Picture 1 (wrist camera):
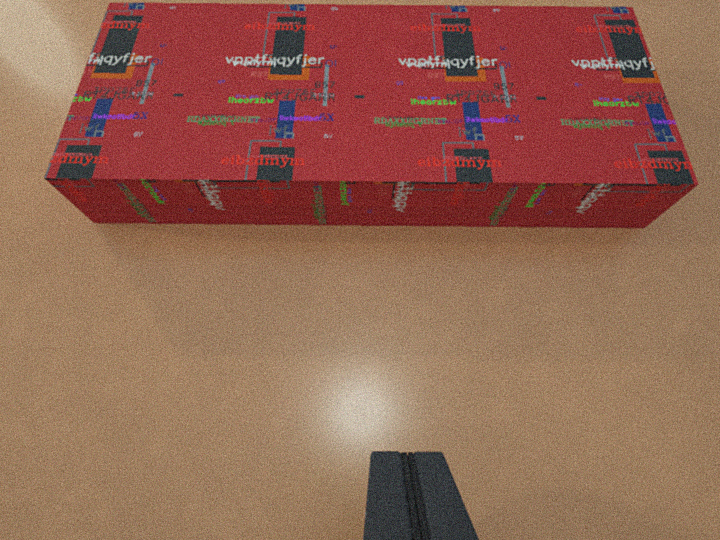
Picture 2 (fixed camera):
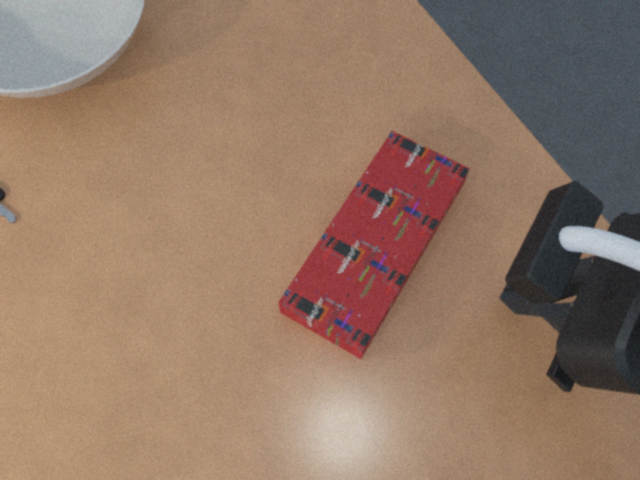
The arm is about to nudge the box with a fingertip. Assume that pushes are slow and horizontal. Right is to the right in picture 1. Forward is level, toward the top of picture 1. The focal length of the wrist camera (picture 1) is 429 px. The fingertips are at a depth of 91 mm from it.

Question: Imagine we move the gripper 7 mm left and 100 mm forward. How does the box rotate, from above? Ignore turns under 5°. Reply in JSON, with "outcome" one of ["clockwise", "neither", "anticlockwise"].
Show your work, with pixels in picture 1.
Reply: The push goes from (405, 493) to (367, 125).
In picture 1, it goes mostly up.
The center of mass is at (369, 112). Projected to the push's height, it's at (370, 107).
The push's line passes through the center of mass.
Pushing up, through the center of mass, slides it with almost no turn.
Answer: {"outcome": "neither"}

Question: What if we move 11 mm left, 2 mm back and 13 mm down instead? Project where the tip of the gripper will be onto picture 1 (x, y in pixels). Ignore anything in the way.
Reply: (353, 499)

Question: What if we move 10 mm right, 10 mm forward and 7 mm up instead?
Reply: (455, 443)

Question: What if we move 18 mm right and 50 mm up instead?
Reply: (622, 525)
